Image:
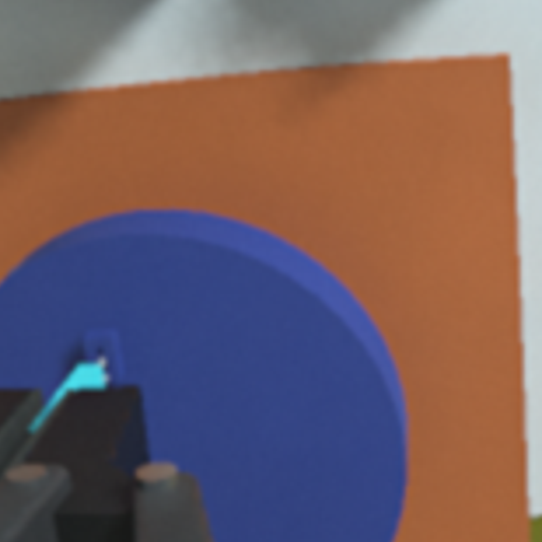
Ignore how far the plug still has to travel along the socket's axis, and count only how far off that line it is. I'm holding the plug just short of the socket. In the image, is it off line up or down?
down
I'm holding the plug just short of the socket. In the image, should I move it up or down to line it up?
up
